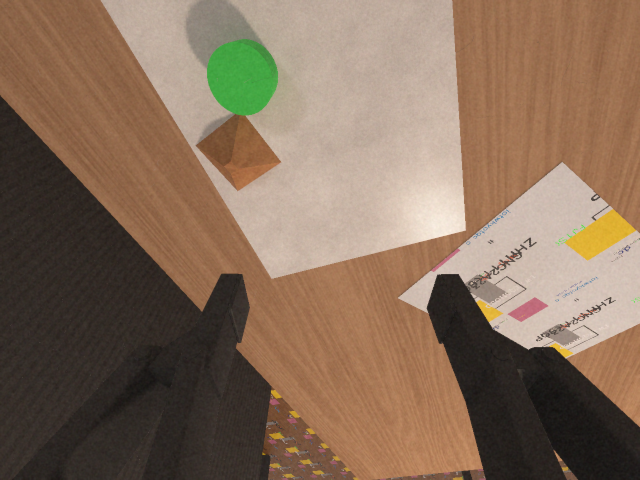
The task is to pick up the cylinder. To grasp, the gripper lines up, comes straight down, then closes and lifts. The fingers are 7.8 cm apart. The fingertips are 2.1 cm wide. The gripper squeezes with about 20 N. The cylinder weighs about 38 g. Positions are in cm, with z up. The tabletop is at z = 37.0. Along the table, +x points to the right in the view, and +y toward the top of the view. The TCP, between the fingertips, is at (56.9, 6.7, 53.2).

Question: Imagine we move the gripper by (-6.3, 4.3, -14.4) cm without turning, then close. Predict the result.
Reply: It's held firmly, and lifts cleanly.
